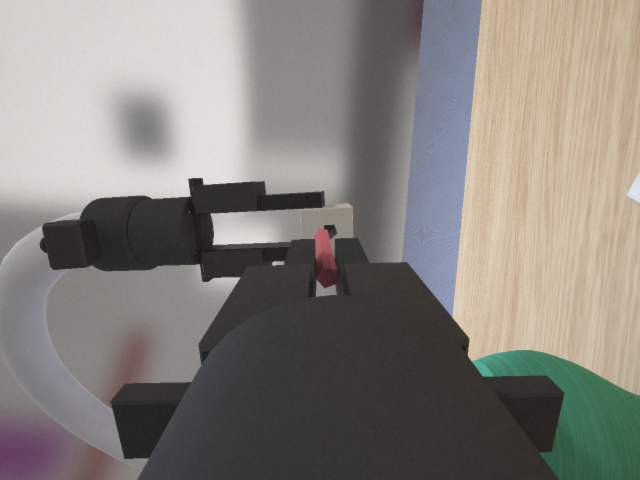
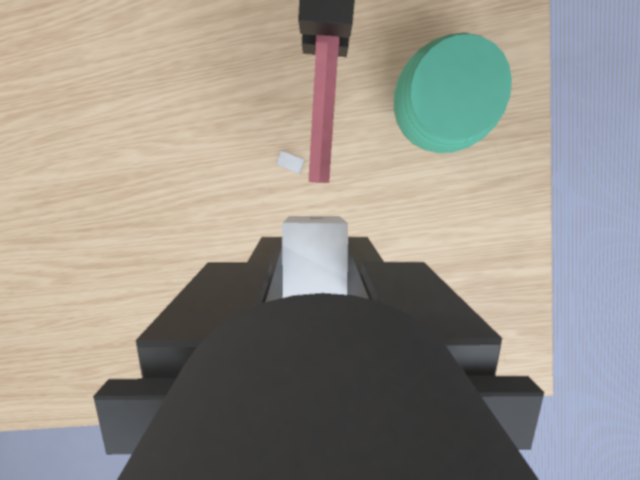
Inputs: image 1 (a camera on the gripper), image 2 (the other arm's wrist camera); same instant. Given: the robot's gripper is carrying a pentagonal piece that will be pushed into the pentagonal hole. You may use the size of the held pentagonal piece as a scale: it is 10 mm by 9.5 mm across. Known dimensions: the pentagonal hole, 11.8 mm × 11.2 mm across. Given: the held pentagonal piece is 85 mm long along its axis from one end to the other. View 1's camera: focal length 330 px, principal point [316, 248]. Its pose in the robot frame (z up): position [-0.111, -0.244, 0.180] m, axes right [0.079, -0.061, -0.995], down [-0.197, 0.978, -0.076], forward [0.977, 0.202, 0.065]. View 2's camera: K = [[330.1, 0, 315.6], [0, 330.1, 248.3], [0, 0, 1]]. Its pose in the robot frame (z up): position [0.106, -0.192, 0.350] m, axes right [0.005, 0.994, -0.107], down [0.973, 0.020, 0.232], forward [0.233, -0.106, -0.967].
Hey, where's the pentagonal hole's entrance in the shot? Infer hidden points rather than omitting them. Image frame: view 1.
[329, 231]
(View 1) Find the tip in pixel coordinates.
[321, 234]
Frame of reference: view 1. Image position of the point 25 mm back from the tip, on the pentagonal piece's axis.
[322, 243]
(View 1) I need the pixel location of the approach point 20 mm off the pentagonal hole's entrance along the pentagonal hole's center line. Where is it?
[330, 236]
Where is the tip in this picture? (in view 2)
[318, 182]
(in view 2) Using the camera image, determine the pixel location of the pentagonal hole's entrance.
[319, 218]
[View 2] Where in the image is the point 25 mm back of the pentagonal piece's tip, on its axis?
[322, 127]
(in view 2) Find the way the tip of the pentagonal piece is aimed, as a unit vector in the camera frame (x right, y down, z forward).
[-0.06, 0.99, 0.14]
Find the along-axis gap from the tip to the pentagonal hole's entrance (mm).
17.4 mm
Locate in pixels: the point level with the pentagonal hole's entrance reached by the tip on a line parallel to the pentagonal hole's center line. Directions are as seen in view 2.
[318, 219]
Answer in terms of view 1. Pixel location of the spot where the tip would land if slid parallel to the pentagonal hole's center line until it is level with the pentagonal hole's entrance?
[321, 231]
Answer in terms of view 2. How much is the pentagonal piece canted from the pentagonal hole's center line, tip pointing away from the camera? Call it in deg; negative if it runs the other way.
-2
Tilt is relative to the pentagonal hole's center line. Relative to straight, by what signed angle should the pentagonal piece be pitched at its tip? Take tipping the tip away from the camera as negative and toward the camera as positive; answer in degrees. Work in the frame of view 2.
-2°
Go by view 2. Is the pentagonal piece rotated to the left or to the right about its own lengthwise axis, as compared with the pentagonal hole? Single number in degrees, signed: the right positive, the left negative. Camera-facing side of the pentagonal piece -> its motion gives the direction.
-17
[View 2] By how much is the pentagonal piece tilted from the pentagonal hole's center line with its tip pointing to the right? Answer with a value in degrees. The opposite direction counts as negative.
-3
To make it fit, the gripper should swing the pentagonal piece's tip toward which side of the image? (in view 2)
Right
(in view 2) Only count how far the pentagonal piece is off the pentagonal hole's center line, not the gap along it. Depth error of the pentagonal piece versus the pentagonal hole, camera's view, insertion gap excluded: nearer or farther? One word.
nearer
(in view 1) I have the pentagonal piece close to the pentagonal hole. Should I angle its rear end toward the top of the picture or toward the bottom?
Top
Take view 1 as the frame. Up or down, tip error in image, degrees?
Up 3°
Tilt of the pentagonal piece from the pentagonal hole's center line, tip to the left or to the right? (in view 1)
left
